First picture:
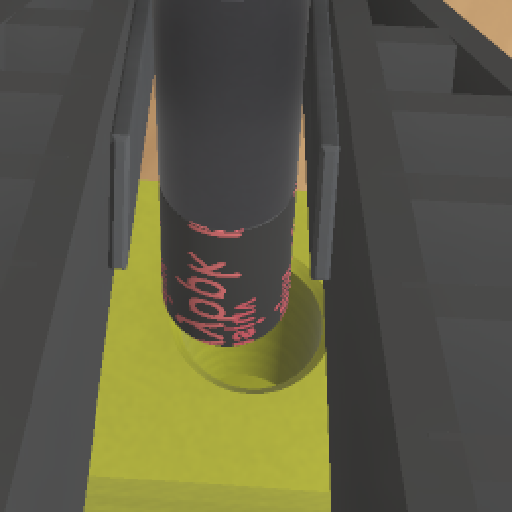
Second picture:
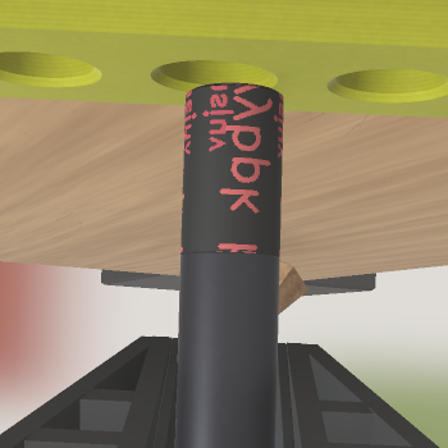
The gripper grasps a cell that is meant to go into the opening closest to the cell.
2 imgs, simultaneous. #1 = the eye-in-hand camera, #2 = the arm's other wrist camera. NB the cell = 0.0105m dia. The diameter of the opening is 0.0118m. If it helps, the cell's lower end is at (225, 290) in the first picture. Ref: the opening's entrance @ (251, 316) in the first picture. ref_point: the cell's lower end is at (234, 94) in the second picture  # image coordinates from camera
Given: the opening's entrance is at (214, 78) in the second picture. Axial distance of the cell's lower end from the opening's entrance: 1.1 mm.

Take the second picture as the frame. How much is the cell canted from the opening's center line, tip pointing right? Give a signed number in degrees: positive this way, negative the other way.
-1.1
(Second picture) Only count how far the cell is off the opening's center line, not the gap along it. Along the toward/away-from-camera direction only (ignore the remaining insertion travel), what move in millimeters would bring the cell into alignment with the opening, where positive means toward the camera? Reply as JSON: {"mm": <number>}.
{"mm": 1.6}
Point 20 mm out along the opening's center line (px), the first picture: (262, 181)
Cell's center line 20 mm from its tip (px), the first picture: (228, 151)
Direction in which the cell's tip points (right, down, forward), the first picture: [0.00, 0.71, 0.71]
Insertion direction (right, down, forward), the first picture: [-0.02, 0.70, 0.71]
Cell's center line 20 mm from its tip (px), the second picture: (229, 281)
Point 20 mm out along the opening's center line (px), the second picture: (205, 267)
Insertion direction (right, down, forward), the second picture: [0.05, -1.00, 0.07]
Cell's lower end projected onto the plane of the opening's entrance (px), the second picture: (235, 83)
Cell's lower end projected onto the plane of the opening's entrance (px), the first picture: (225, 296)
